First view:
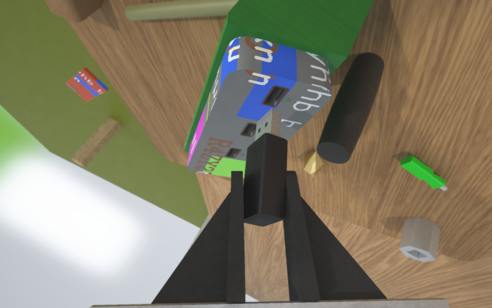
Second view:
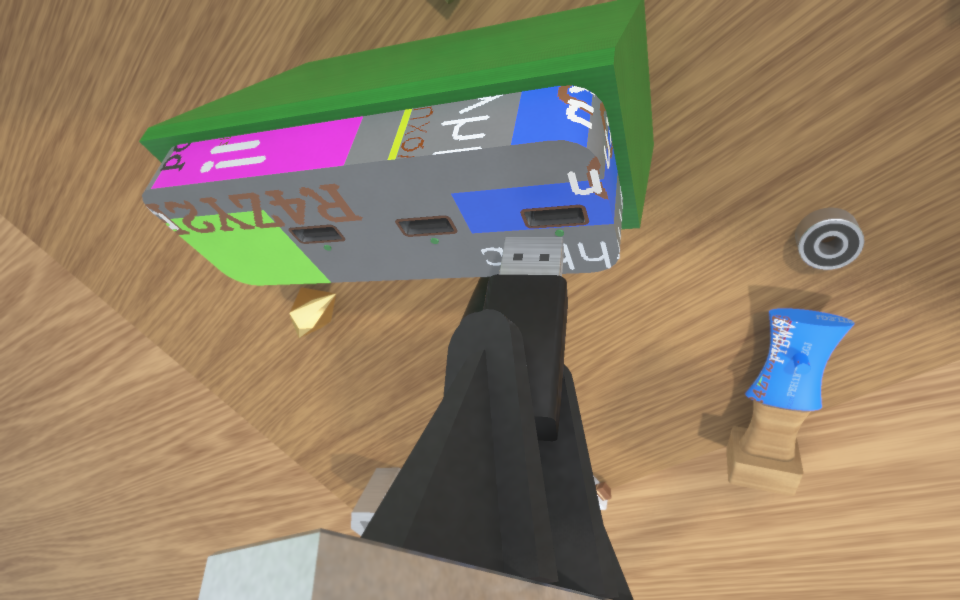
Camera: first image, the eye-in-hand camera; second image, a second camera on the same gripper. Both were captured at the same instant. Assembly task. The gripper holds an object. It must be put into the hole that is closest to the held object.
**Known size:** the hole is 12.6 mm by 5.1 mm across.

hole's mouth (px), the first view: (274, 96)
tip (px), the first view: (268, 117)
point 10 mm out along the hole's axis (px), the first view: (274, 118)
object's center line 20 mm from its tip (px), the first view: (265, 162)
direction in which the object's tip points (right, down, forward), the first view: [0.09, -0.88, 0.46]
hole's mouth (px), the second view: (554, 216)
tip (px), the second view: (534, 243)
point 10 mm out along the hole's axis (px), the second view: (549, 254)
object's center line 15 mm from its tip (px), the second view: (527, 301)
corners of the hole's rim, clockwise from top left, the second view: (523, 211), (581, 207), (585, 222), (529, 226)
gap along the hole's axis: 7.8 mm
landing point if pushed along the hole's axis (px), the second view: (539, 214)
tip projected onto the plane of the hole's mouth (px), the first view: (269, 100)

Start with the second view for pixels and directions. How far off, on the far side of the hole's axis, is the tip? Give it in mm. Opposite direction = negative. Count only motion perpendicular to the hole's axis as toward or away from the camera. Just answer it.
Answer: -0.2

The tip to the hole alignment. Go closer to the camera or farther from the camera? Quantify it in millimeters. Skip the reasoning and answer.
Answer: 0.2 mm farther

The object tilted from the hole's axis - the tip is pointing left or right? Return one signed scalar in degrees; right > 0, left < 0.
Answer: -2

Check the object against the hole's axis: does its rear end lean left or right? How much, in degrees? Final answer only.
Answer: 2 degrees right

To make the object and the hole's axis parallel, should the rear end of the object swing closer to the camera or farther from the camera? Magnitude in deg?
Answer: 5 degrees farther

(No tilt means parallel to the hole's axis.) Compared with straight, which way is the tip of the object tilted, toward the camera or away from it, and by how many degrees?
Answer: Away from the camera, 5°

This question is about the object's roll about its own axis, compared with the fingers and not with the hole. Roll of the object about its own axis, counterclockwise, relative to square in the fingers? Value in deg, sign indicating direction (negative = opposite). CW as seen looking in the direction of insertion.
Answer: -25

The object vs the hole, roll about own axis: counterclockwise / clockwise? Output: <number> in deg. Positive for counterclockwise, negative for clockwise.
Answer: -9

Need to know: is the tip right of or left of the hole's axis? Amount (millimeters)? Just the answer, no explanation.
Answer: 3.3 mm left

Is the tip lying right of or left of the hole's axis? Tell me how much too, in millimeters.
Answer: 3.3 mm left

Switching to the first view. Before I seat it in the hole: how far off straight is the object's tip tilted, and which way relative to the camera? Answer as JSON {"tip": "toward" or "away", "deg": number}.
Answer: {"tip": "away", "deg": 4}

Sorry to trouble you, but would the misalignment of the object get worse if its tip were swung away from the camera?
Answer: Yes
